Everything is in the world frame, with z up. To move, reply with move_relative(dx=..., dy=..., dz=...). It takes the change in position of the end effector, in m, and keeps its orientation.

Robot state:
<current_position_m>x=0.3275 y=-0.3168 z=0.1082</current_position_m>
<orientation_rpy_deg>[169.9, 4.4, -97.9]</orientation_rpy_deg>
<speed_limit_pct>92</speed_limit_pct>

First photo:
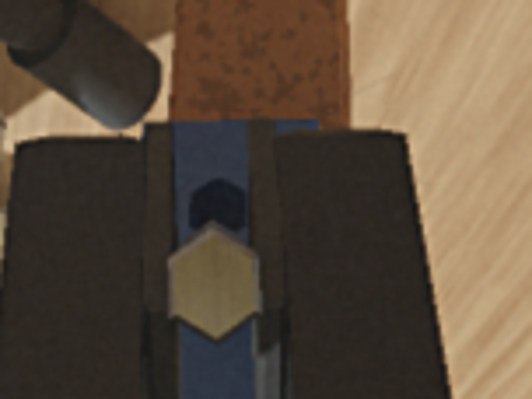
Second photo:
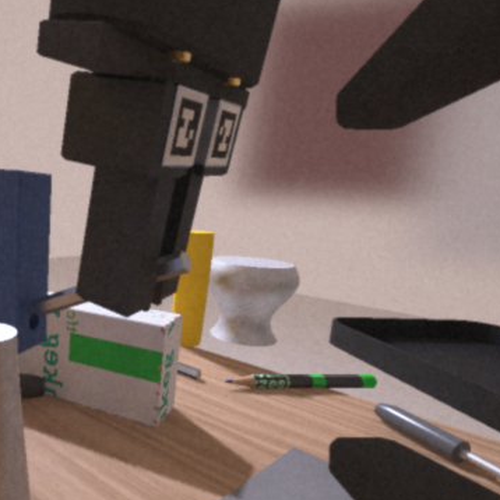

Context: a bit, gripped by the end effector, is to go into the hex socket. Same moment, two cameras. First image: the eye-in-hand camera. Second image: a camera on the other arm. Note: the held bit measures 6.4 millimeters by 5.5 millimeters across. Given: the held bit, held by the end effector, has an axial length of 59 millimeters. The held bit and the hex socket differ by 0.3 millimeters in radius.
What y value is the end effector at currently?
-0.3168
